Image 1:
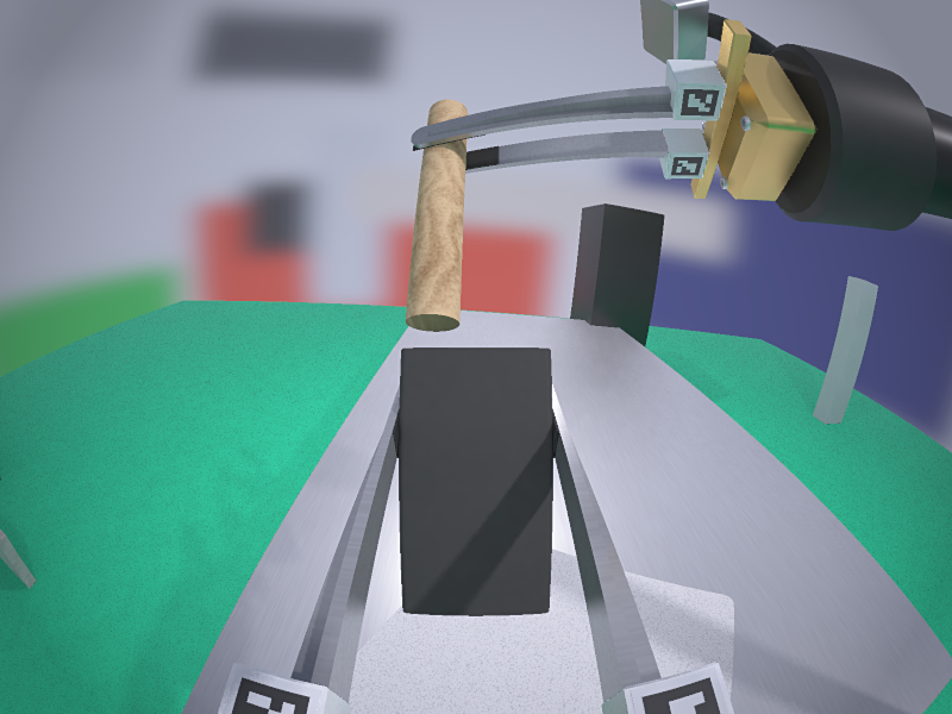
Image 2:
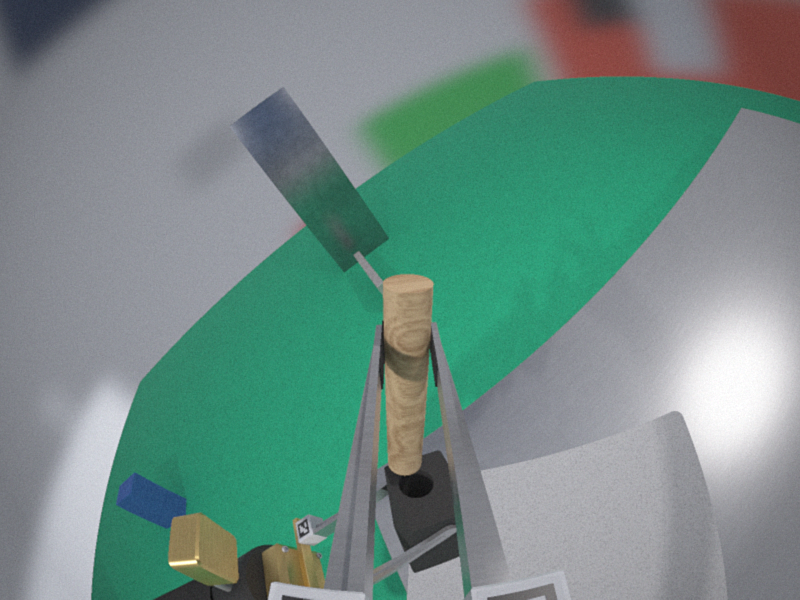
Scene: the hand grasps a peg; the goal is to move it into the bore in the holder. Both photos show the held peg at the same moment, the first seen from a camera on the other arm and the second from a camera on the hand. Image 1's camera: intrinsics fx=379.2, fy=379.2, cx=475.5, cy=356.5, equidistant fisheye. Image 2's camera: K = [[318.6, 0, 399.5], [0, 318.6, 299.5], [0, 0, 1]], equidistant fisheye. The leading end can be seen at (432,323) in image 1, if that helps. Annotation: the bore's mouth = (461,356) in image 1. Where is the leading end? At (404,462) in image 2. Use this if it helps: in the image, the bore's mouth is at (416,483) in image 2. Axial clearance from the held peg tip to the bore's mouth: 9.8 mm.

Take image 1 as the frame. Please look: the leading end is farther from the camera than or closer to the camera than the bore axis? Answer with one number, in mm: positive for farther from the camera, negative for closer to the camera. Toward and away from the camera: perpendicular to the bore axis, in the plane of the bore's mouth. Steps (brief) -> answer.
Image 1: leading end at (432,323), bore at (461,356)
Image 2: leading end at (404,462), bore at (416,483)
Let g be the gap along the axis, d the offset away from image 1's camera, and s the offset to the right in image 1
s ≈ -9.1 mm
In image 1 it looks 10.0 mm out along the axis: 0.98 g - 0.19 d - 0.01 s = 10.0
In image 2 it looks -5.5 mm across the axis (right is positive): 0.91 d + 0.41 s = -5.5
Solving: g = 9.7 mm, d = -1.9 mm
Final answer: -1.9
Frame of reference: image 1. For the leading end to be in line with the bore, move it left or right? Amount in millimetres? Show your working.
Leading end at (432,323), bore at (461,356)
Gap along the axis ≈ 9.8 mm
Pushed straight in, it lands at (431,354)
Its miss has a component of 30.0 px left
Scale that way ≈ 3.28 px/mm
Offset = 30.0 / 3.28 = 9.1 mm
Final answer: right, 9.1 mm
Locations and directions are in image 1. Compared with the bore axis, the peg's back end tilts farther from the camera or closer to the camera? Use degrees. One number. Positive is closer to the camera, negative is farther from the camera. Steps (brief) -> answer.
Leading end at (432,323)
50 mm back along its center line: (441,193)
If it were straight, that would be at (438,189)
The difference has a component of 4.0 px farther from the camera
At about 1.59 px/mm, that's 4.0 / 1.59 = 2.5 mm
Its back end leans asin(2.5 / 50) = 3° that way, so its leading end points closer to the camera
Final answer: -3
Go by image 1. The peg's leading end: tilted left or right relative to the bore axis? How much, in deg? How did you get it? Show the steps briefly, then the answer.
Leading end at (432,323)
50 mm back along its center line: (441,193)
If it were straight, that would be at (438,189)
The difference has a component of 2.8 px right
At about 2.79 px/mm, that's 2.8 / 2.79 = 1.0 mm
Its back end leans asin(1.0 / 50) = 1° that way, so its leading end points left
Final answer: left, 1°
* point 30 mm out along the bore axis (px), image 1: (462,266)
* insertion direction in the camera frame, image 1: [0.00, 0.98, -0.19]
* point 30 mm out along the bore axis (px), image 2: (415,449)
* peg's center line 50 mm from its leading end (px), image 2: (406,390)
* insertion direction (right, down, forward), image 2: [0.05, 0.90, 0.42]
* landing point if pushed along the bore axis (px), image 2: (405,472)
